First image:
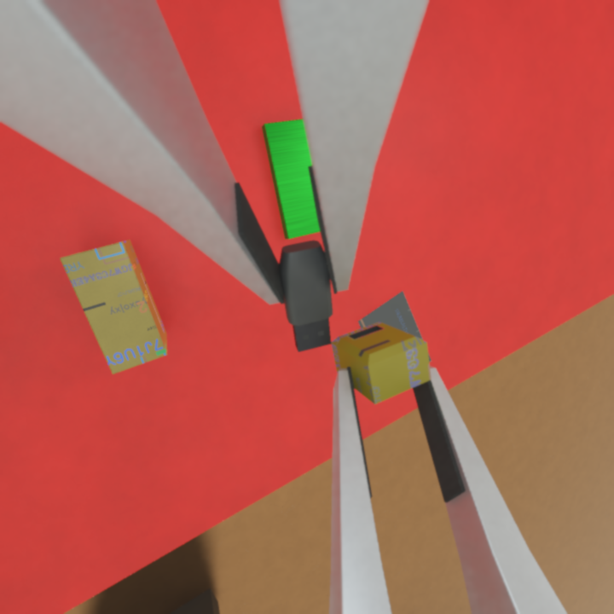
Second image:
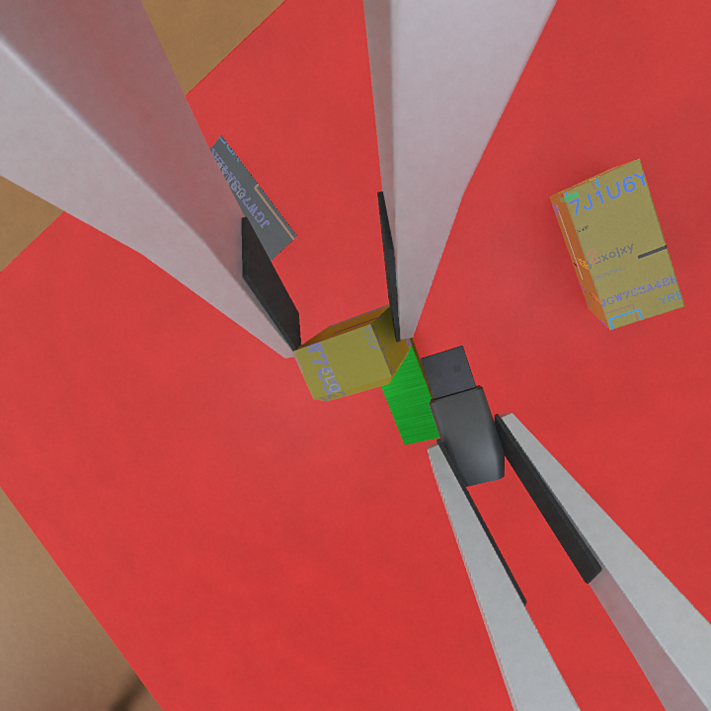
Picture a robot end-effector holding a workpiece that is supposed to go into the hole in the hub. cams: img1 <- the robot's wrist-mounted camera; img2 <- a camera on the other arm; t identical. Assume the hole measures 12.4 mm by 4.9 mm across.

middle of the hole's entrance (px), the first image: (365, 332)
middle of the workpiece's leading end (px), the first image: (313, 345)
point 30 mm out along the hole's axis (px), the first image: (352, 250)
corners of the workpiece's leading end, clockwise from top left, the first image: (295, 345), (327, 337), (331, 344), (298, 353)
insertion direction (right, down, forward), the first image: [0.20, 0.94, 0.28]
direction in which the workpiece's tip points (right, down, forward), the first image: [0.11, 0.85, 0.51]
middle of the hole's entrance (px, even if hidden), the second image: (374, 370)
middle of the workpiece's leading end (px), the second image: (441, 351)
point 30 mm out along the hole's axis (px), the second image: (411, 458)
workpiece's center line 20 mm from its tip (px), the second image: (463, 420)
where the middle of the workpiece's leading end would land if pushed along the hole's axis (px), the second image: (440, 348)
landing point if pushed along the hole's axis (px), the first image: (313, 347)
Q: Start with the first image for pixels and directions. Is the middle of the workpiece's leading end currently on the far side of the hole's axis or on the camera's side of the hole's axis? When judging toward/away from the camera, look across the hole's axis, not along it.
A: camera's side
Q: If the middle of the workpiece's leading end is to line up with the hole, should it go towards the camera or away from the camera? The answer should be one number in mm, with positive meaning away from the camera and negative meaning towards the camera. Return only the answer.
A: 5.5
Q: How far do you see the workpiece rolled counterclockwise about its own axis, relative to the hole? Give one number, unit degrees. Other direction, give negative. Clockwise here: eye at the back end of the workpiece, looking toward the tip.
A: -10
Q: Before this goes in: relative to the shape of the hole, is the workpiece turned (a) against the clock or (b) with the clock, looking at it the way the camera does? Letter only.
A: b
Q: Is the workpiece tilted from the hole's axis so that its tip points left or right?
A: left
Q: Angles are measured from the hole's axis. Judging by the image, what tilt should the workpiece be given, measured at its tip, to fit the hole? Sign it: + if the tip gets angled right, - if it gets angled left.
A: 5°
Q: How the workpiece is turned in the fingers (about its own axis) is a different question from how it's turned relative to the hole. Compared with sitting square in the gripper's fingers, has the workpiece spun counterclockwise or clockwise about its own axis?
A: counterclockwise
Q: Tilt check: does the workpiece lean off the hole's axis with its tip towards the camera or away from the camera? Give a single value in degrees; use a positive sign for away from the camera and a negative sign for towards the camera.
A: 14
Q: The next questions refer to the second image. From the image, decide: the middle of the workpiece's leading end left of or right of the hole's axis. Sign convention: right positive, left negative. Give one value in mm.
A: 19.5
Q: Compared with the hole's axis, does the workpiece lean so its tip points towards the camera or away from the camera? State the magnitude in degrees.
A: 15 deg away
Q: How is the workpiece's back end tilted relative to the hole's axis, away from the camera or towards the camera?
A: towards
